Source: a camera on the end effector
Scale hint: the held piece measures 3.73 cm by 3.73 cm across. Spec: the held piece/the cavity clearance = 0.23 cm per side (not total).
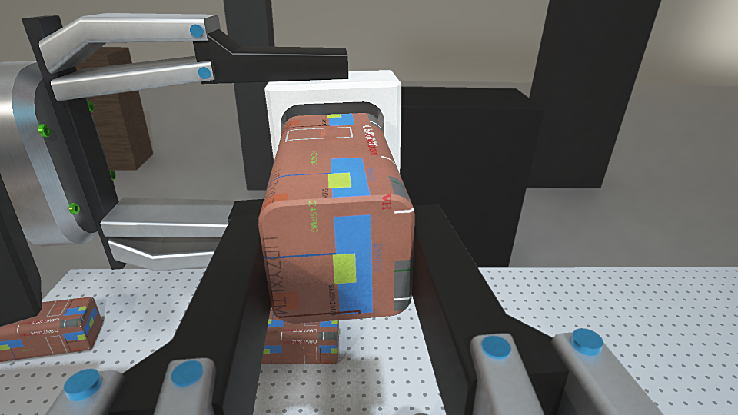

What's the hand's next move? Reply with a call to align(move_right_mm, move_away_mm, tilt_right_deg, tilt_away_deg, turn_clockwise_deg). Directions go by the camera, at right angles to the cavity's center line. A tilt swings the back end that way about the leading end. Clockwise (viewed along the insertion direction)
align(0.5, 0.3, 0, 0, 0)
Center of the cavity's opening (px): (334, 152)
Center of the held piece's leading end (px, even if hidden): (333, 159)
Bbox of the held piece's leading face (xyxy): [284, 114, 377, 201]
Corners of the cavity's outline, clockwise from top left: (278, 104), (384, 100), (384, 195), (289, 200)
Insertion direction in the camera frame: [-0.09, -0.46, 0.88]
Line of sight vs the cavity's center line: 20.2°
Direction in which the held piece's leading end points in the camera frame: [-0.10, -0.46, 0.88]
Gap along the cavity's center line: 8 mm
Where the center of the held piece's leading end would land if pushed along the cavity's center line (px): (333, 152)
